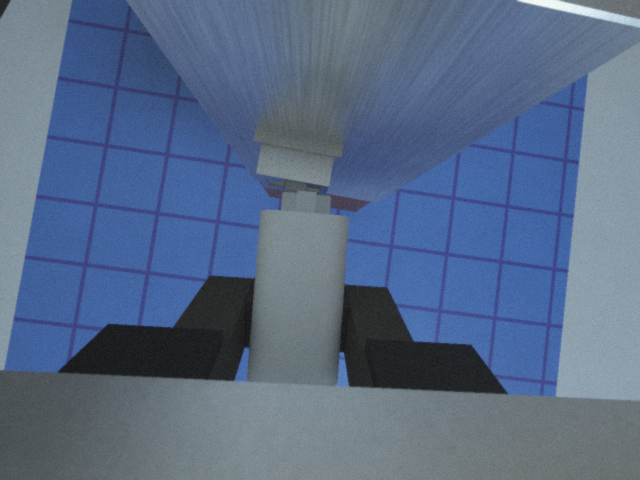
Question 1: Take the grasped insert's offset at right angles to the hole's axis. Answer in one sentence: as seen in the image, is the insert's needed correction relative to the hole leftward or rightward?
Its needed correction is leftward.

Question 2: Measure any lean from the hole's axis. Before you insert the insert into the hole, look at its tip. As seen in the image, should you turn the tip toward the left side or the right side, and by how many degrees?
The right side, 5 degrees

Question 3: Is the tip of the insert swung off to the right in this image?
No.
